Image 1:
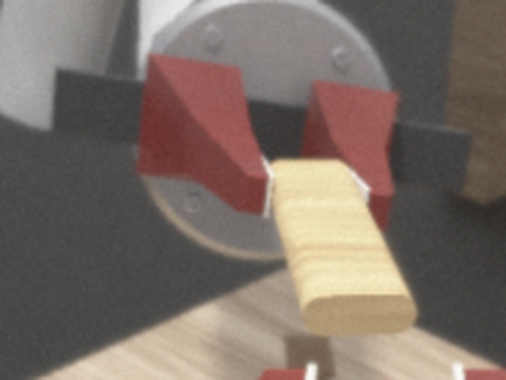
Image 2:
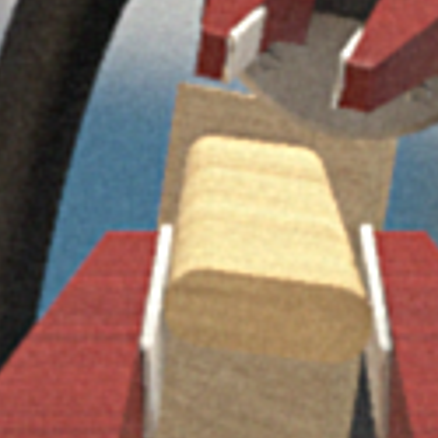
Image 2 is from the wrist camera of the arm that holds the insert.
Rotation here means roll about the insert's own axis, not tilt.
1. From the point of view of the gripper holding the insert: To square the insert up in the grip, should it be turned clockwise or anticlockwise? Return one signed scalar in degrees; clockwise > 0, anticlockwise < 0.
-8.1
